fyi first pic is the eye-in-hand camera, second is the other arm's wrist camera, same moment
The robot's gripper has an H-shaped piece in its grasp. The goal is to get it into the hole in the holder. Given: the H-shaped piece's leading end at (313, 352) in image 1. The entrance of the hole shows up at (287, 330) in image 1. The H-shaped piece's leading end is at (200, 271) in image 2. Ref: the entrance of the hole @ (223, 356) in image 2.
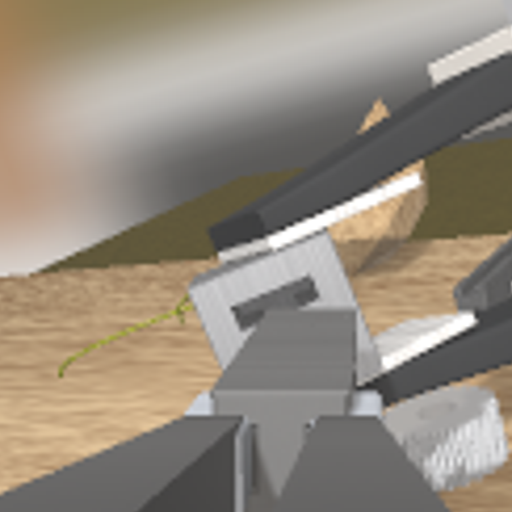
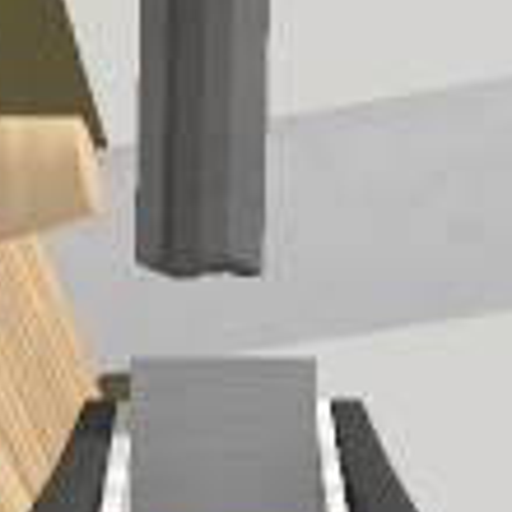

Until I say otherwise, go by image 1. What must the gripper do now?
Tilt the H-shaped piece's rear end 6° right, pivoting on its tip. Twist it 22° counterclockwise, as seen from its rear end. Shift the H-shaped piece 4 mm left and 2 mm toward the top of the picture. Then push it straight in.

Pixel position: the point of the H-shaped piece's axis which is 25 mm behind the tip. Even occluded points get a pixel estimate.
(304, 381)

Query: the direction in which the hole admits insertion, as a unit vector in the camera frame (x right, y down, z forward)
[-0.10, -0.13, 0.99]

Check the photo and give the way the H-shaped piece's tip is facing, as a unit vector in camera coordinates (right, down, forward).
[0.00, -0.15, 0.99]

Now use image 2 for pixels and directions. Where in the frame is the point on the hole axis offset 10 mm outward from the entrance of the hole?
(223, 286)

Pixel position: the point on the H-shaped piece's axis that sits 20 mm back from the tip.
(203, 130)

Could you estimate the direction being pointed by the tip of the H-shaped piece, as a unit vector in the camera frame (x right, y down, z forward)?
[-0.02, 1.00, 0.02]

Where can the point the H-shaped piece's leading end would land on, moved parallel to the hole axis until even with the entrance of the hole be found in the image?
(200, 356)

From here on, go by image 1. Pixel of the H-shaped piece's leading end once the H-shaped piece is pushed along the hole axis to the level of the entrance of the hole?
(309, 342)

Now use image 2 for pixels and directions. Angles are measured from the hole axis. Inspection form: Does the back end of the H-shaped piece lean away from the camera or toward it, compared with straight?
The back end leans 6° away from the camera.
